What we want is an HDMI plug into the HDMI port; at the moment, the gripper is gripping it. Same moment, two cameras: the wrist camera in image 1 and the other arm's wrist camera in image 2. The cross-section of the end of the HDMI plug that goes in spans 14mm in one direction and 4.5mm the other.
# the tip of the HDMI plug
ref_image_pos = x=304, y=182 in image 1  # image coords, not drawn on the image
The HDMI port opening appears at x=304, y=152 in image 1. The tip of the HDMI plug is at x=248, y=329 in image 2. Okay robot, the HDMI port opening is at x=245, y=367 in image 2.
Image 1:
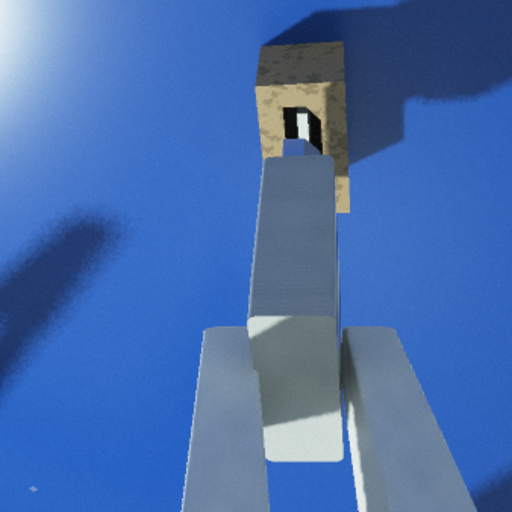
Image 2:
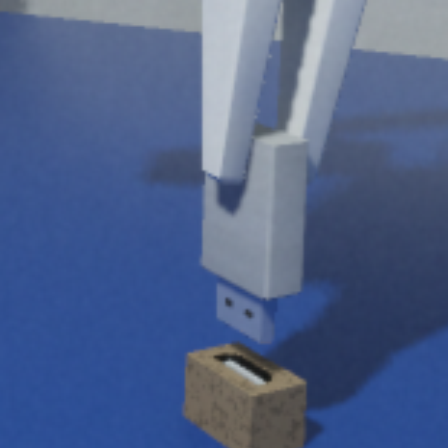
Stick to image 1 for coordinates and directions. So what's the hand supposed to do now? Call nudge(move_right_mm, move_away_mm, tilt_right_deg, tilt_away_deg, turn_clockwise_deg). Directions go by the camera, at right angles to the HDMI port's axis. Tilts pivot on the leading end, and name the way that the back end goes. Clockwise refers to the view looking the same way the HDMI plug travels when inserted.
nudge(-0.2, -0.1, 0, 0, 0)
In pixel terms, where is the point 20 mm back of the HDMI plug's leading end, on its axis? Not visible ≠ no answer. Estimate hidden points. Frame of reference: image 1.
x=301, y=283
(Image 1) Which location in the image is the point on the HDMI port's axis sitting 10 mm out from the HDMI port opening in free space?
x=303, y=194
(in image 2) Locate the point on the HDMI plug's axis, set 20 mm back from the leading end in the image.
x=252, y=220
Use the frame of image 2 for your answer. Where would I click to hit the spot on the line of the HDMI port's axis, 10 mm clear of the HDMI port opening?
x=247, y=313
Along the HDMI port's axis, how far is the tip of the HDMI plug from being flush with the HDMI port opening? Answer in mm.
7.2 mm
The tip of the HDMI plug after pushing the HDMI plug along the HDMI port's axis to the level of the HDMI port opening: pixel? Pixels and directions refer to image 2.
x=246, y=367
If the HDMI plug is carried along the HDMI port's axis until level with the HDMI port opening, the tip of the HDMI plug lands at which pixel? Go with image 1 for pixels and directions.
x=305, y=153
